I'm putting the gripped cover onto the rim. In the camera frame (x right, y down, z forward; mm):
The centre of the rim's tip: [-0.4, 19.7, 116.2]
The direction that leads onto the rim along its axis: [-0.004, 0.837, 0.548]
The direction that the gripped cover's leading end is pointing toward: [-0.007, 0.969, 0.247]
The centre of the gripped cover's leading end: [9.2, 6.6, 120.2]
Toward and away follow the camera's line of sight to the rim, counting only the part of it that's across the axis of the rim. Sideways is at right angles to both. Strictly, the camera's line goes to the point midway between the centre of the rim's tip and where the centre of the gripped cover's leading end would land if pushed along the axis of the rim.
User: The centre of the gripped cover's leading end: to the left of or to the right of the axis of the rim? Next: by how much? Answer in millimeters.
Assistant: Right, 9.0 mm
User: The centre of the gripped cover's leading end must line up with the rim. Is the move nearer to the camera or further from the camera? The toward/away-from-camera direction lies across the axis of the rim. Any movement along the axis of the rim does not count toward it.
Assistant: Nearer
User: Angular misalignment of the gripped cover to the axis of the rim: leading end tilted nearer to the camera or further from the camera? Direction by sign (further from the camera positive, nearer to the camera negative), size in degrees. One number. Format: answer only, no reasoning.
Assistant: -18.9
